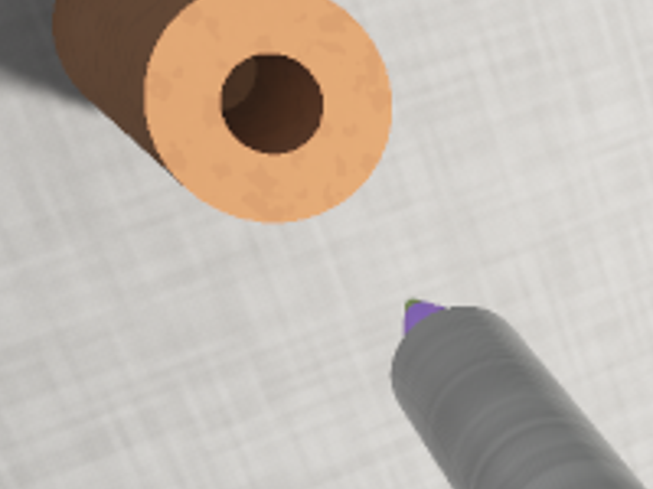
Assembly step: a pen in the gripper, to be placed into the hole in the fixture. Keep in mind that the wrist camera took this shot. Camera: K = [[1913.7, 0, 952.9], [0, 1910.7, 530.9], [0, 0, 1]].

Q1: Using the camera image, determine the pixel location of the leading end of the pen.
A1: [411, 304]
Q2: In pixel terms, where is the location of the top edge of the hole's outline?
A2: [265, 53]
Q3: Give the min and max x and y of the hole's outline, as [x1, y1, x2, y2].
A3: [220, 53, 323, 154]
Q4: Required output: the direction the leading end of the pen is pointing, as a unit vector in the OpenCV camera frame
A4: [-0.47, -0.44, 0.77]
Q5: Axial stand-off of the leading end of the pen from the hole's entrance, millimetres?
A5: Hard to tell when looking along the axis: probably 48 to 68 mm. A side view would settle it.
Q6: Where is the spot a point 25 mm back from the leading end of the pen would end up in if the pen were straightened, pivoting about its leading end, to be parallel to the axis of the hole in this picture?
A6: [538, 402]
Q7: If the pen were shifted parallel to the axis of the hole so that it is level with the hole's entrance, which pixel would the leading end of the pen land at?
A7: [238, 169]
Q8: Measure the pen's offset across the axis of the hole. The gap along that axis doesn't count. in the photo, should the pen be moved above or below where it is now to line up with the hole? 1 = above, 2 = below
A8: 1
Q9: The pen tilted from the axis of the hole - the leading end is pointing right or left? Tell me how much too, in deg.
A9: Right, 2°
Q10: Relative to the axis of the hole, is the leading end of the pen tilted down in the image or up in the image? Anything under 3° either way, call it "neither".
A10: Up
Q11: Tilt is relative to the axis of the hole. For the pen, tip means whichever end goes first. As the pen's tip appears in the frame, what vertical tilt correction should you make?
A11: Tip tilted down
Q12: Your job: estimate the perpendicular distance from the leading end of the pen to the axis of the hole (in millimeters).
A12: 6.6 mm
